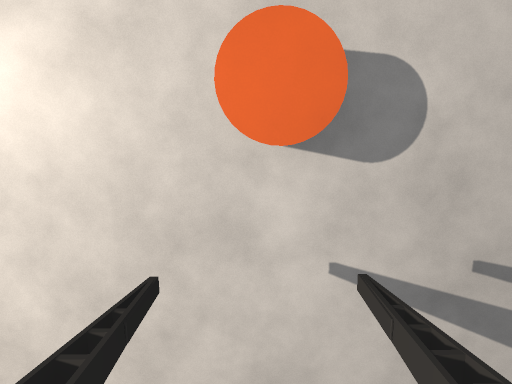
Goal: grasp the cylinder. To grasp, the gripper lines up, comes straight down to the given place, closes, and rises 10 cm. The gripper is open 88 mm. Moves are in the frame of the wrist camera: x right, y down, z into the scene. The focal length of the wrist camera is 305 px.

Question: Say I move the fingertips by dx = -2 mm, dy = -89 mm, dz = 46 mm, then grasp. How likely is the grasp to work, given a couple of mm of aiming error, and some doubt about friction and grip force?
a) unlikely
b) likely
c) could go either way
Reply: c
